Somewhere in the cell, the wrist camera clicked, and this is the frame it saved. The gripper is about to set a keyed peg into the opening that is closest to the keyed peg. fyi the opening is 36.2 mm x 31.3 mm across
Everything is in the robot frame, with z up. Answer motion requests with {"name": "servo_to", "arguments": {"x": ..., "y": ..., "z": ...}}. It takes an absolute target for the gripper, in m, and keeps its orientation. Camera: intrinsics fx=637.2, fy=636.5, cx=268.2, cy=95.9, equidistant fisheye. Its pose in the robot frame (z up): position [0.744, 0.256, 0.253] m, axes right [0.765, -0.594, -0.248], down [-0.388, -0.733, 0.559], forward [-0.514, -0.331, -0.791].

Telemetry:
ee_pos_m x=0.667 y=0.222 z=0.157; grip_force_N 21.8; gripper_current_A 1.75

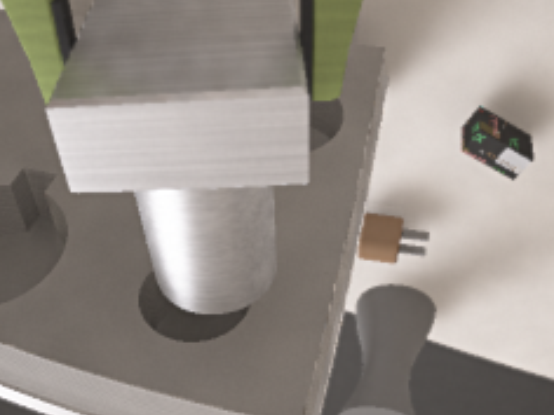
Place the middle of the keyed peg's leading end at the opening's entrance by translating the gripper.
{"name": "servo_to", "arguments": {"x": 0.652, "y": 0.215, "z": 0.157}}
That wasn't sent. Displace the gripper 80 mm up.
{"name": "servo_to", "arguments": {"x": 0.667, "y": 0.222, "z": 0.237}}
